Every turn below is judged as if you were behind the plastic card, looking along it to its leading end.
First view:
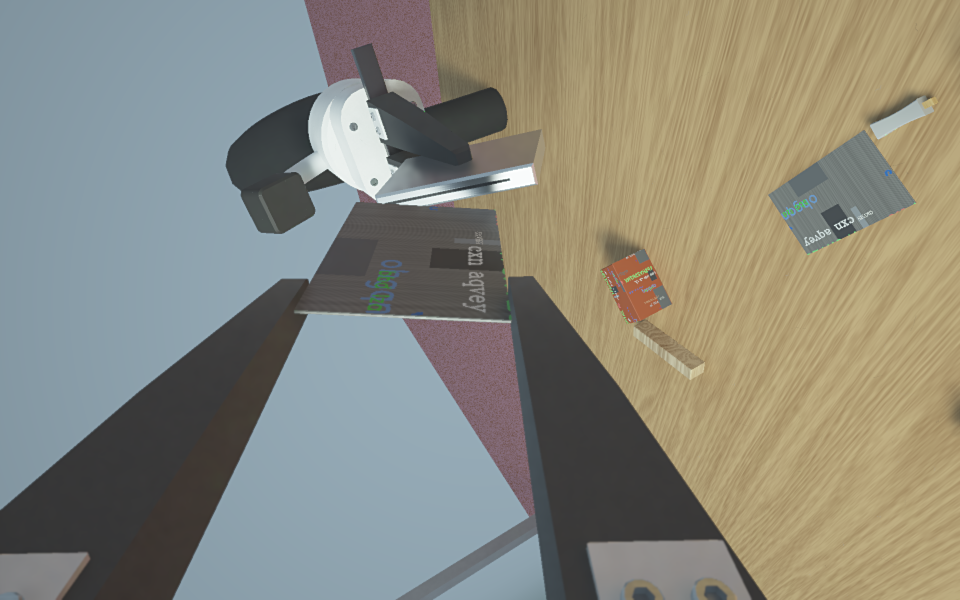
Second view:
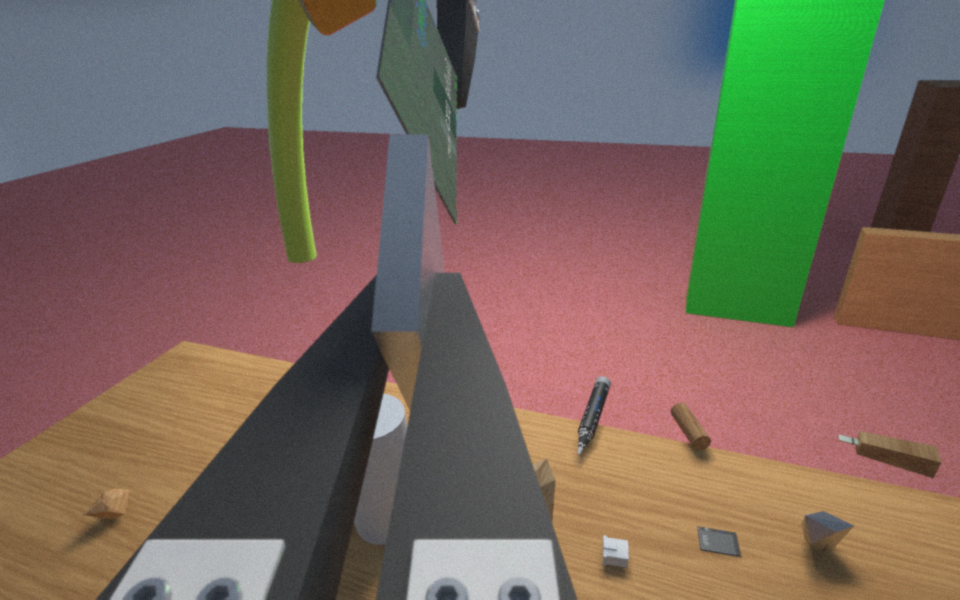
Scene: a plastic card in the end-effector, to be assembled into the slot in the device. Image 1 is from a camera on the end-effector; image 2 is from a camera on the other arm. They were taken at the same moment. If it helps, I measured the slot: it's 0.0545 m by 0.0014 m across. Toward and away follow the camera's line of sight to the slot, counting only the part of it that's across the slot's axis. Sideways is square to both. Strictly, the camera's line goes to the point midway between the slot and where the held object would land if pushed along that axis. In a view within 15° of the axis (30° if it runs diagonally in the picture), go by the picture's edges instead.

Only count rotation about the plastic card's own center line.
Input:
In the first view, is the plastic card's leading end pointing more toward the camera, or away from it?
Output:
Away
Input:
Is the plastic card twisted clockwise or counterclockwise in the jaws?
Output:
Clockwise
